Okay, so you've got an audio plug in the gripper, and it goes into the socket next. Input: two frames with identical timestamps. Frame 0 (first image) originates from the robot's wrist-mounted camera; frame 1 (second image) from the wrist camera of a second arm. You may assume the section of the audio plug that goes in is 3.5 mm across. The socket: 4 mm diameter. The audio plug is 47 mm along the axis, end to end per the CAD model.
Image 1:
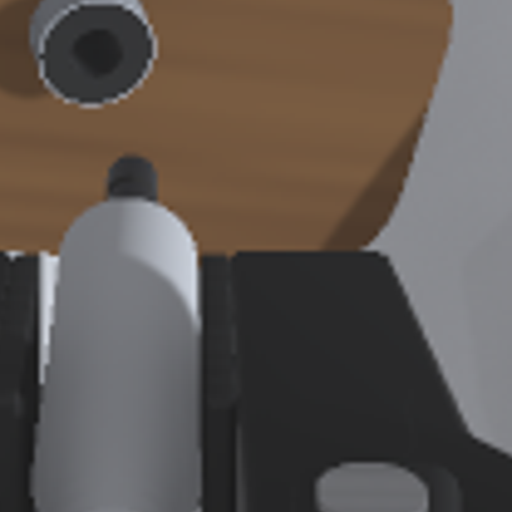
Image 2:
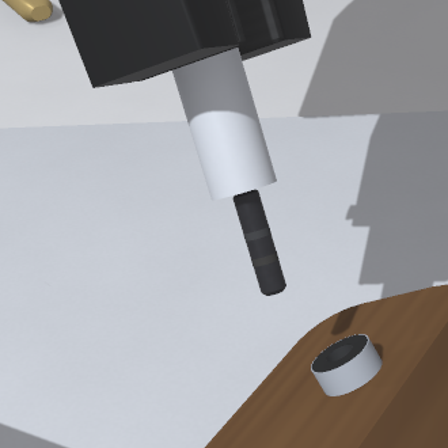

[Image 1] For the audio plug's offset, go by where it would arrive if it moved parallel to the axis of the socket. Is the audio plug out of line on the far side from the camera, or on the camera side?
On the far side from the camera, 4 mm.
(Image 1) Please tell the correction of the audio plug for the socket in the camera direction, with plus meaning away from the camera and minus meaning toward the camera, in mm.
-4 mm
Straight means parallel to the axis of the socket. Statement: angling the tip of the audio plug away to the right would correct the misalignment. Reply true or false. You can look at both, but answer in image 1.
false
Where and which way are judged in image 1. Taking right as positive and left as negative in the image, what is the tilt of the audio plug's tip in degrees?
9.2°
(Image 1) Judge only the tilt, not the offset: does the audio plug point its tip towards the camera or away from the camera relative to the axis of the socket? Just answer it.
away
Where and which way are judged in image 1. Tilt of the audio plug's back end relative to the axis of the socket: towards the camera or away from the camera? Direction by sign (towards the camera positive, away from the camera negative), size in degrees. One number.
12.4
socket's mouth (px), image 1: (96, 53)
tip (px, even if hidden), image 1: (132, 175)
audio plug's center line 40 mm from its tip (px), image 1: (116, 482)
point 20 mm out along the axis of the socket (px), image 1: (153, 196)
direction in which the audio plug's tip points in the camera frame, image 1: [0.02, -0.24, 0.97]
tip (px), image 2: (275, 292)
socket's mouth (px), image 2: (339, 353)
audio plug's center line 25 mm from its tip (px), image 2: (219, 106)
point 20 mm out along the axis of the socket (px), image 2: (265, 227)
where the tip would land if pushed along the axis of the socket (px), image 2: (316, 362)
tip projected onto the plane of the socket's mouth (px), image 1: (101, 95)
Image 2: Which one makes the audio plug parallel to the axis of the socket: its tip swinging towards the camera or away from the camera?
away
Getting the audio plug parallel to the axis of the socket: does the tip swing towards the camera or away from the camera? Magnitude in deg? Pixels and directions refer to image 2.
away, 6.2 degrees
